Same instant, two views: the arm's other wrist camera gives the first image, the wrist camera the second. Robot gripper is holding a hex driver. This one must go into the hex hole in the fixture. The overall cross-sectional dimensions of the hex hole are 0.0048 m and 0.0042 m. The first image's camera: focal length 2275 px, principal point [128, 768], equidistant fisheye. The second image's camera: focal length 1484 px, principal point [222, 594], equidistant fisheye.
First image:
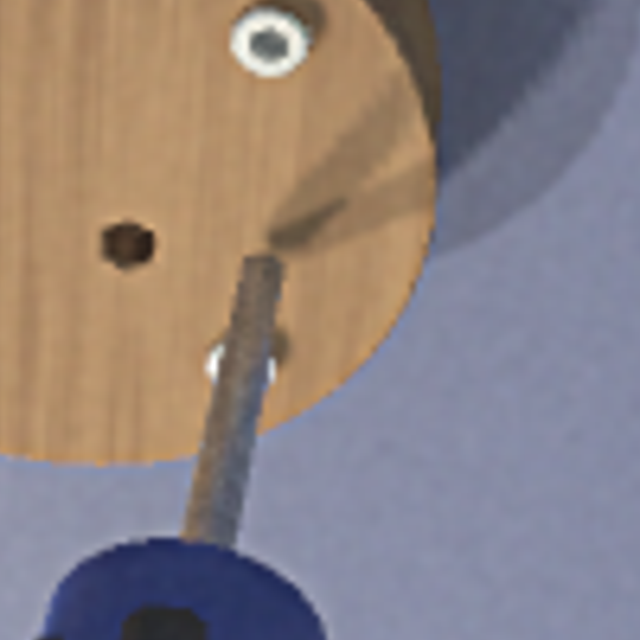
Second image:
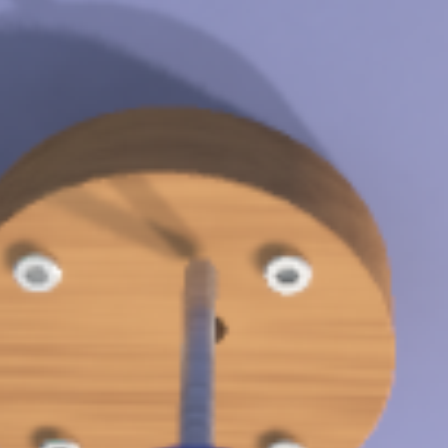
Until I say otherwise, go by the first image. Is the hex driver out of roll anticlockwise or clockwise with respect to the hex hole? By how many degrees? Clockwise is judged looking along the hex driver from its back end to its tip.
Hard to tell from this view: probably between 16.0° clockwise and 17.0° anticlockwise. I'd look again from closer, or from another side.
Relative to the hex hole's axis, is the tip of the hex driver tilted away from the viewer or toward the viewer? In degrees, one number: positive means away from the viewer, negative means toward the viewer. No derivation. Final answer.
-2.7
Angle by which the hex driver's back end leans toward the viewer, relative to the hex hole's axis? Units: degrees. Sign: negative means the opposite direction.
-2.7
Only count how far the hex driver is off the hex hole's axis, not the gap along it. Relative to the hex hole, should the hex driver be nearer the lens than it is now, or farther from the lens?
Farther
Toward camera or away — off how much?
1.4 mm toward the camera.
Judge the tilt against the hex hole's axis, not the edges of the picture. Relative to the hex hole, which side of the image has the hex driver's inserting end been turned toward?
Right
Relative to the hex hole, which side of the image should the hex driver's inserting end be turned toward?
Left
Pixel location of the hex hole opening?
[129, 245]
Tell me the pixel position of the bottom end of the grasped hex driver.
[263, 268]
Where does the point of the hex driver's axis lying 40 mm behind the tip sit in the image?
[189, 626]
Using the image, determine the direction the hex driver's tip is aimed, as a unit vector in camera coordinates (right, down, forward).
[0.17, -0.76, 0.63]
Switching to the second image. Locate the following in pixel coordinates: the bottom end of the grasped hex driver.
[200, 268]
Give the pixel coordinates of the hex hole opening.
[207, 329]
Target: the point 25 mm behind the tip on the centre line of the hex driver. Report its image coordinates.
[196, 403]
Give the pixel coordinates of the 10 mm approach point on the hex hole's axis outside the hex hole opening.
[202, 377]
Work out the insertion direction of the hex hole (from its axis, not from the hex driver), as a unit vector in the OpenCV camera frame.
[0.05, -0.74, 0.67]
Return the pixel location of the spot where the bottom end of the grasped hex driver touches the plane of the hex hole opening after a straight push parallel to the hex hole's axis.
[201, 259]
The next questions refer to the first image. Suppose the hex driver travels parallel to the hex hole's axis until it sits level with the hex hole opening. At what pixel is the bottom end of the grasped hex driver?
[265, 255]
